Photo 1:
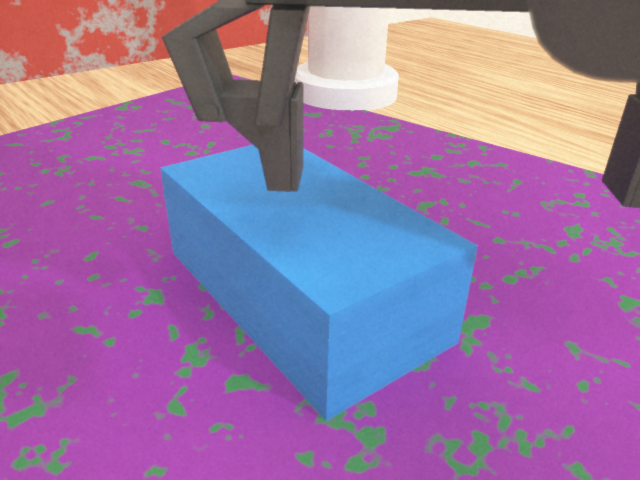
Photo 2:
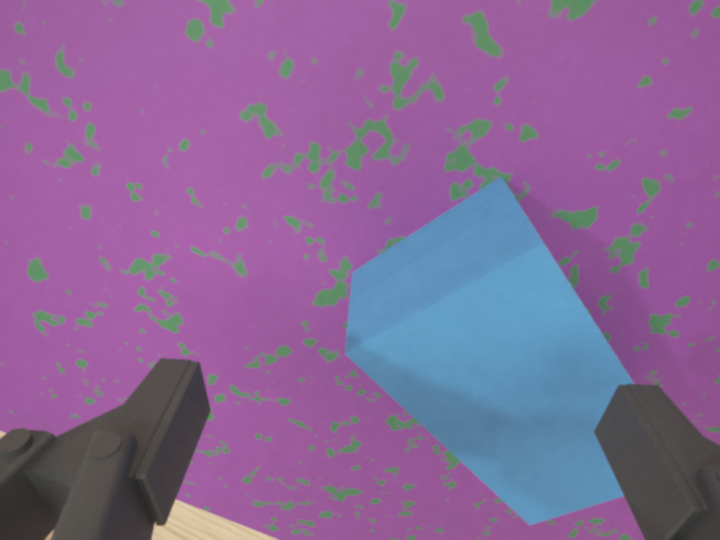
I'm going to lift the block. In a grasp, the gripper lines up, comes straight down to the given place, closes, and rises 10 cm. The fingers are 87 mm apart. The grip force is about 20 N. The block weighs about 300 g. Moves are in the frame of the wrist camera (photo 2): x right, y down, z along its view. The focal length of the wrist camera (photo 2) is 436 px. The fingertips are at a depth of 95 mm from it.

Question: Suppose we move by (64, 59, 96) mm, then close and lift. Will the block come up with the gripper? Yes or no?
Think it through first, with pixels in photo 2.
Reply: Open fingertips: (429, 461) and (628, 473)
Their height above the table: 24 mm
Way in: clear.
The fingers overlap it by 20 mm from their tips.
They meet a corner or a slope.
That's too steep for friction to hold.
Answer: No

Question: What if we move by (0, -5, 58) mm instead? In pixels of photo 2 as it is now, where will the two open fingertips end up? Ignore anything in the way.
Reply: (264, 328) and (511, 341)

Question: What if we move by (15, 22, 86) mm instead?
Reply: (314, 383) and (523, 394)

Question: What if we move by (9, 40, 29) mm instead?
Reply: (273, 500) and (578, 517)

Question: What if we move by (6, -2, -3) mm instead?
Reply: (229, 382) and (643, 405)
